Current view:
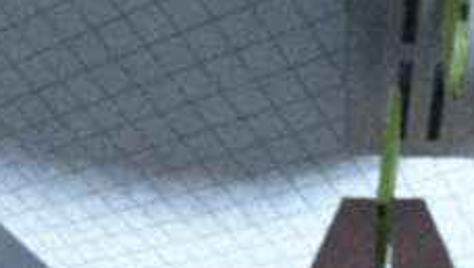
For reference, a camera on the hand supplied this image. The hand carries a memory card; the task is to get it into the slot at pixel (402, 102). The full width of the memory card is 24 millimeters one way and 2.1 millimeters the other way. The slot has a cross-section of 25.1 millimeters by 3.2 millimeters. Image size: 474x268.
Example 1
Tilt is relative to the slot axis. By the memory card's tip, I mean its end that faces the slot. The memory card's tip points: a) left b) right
b

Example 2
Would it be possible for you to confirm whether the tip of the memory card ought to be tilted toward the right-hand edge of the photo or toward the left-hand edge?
It ought to be tilted toward the left-hand edge.

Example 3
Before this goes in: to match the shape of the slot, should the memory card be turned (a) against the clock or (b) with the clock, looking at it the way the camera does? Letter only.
b

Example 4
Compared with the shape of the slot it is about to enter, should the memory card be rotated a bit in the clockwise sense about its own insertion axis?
Yes

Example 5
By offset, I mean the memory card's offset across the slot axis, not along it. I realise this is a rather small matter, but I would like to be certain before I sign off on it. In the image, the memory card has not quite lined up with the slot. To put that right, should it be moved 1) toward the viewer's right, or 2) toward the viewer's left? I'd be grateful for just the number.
1

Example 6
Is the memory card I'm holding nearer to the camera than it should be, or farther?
It's nearer than it should be.

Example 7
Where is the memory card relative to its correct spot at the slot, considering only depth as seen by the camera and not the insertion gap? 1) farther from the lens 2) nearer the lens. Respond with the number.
2

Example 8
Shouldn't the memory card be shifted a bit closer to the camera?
No
